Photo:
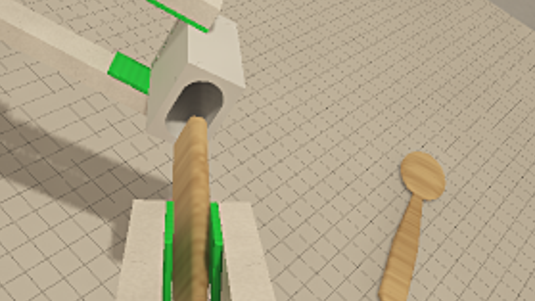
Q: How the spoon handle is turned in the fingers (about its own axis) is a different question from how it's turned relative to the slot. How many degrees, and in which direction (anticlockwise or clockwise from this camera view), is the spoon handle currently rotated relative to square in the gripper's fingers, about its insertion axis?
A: 26°, clockwise

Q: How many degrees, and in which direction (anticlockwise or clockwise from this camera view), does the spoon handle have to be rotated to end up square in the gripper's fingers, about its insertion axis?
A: 26°, anticlockwise

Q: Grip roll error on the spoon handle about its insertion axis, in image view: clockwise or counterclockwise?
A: clockwise

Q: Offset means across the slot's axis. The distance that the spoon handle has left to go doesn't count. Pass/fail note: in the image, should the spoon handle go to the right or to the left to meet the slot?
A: To the right

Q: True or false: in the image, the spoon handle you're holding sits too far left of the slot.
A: True
